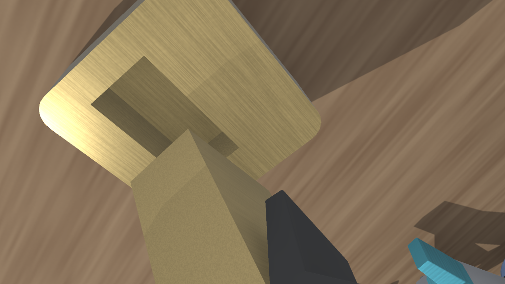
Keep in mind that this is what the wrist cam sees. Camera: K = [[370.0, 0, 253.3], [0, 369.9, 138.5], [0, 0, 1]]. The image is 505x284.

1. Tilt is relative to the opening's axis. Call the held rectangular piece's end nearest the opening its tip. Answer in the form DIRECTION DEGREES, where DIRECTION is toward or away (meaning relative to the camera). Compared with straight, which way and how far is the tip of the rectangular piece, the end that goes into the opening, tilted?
toward 7

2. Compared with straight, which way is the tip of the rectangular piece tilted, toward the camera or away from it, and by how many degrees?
Toward the camera, 7°

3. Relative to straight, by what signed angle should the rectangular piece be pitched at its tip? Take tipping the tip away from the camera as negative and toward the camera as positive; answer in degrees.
-7°

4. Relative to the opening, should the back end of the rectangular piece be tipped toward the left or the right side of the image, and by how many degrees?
Toward the left side, 15 degrees

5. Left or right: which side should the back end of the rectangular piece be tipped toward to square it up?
Left

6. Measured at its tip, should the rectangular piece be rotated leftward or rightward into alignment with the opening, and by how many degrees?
Rightward, 15°

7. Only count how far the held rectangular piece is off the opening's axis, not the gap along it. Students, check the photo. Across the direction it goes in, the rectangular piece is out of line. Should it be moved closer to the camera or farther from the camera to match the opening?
Closer

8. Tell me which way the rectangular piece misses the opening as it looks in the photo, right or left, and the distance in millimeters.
Right, 10.3 millimeters
